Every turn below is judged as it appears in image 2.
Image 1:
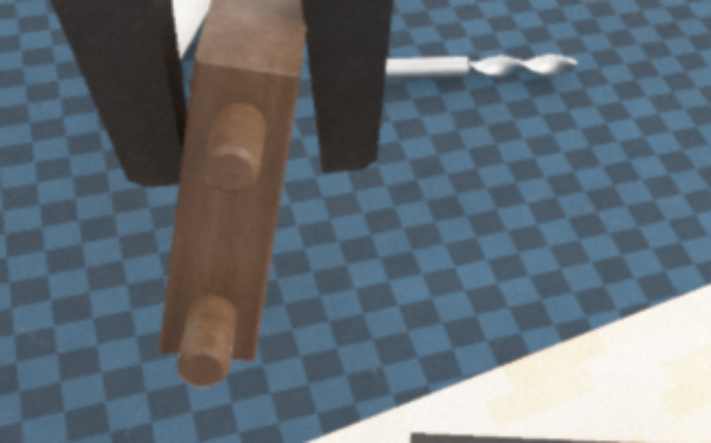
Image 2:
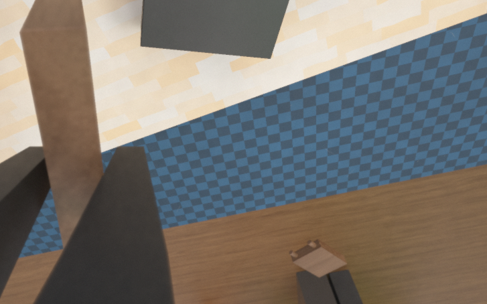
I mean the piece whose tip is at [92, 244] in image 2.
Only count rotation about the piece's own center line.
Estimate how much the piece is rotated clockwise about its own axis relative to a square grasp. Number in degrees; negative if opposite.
-14
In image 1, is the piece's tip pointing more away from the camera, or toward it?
toward
